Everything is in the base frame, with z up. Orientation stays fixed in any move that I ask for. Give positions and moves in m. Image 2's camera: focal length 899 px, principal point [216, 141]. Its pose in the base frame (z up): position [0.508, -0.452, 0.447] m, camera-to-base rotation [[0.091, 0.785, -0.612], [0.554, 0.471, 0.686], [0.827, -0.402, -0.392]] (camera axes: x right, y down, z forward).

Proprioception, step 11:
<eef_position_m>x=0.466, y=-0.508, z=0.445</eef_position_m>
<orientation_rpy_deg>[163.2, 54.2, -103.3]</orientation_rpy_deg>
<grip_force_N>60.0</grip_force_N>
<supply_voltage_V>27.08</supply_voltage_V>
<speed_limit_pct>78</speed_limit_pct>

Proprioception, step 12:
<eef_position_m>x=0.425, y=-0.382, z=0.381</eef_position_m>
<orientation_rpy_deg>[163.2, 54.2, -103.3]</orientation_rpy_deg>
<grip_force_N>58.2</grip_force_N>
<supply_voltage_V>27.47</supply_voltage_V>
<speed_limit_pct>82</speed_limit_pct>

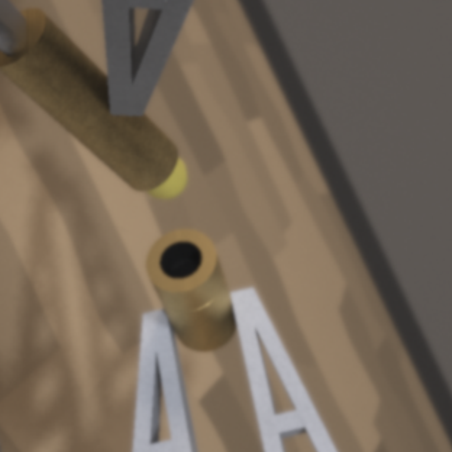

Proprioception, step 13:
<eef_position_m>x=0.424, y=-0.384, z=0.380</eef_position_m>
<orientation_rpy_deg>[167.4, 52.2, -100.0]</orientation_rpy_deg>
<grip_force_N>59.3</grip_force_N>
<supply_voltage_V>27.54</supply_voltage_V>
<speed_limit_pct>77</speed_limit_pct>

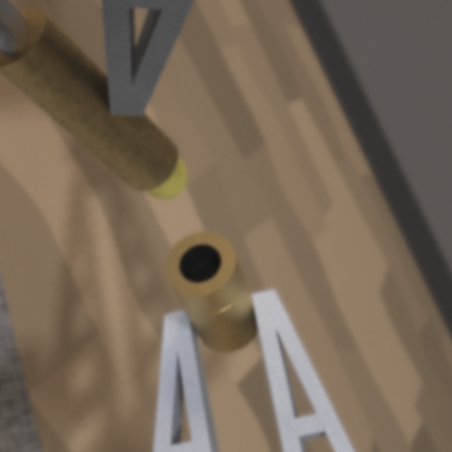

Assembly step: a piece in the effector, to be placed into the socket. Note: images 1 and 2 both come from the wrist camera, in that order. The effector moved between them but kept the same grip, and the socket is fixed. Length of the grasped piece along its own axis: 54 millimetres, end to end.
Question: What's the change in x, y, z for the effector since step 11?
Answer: x=-0.042, y=0.124, z=-0.065
